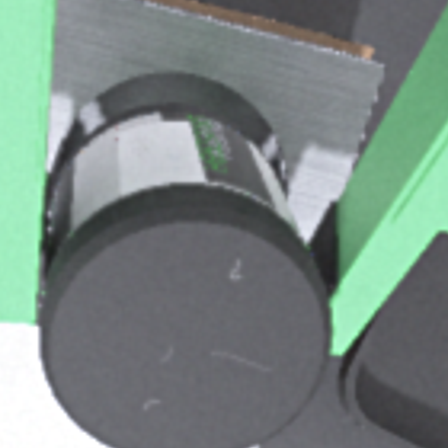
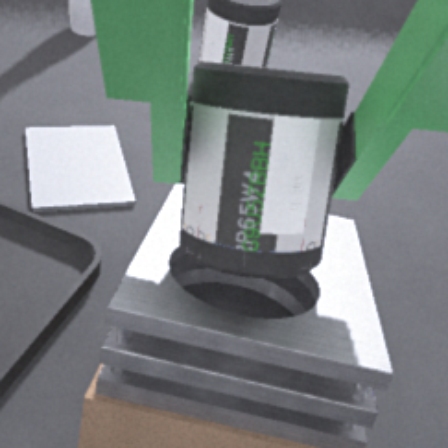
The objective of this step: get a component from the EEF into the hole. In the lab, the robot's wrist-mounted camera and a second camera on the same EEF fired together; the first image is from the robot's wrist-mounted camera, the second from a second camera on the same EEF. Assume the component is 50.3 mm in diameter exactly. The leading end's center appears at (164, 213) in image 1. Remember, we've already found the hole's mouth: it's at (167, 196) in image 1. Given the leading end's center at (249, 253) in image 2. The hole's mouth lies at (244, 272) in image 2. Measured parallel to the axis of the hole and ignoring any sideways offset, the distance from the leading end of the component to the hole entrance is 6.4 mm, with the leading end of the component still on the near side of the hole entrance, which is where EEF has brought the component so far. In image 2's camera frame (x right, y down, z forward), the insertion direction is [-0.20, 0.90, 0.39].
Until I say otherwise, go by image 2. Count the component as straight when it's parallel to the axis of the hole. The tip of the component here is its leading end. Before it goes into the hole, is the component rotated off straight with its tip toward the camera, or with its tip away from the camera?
It's rotated with its tip toward the camera.
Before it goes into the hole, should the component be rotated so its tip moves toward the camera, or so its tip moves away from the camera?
It should be rotated so its tip moves away from the camera.
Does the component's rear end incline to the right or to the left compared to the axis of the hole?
left
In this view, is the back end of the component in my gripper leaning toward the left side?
Yes
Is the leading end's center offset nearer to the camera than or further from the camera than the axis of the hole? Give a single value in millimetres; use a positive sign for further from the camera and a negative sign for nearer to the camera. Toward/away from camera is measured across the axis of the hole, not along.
2.6
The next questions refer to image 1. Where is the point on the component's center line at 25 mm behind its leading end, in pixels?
(171, 258)
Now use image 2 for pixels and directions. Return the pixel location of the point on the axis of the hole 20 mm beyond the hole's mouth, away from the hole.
(257, 222)
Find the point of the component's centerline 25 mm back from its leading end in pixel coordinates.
(257, 184)
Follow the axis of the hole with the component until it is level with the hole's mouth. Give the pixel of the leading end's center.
(245, 269)
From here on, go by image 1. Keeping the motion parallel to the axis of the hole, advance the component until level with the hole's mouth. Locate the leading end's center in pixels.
(164, 207)
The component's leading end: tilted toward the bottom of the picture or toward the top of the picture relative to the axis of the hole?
up
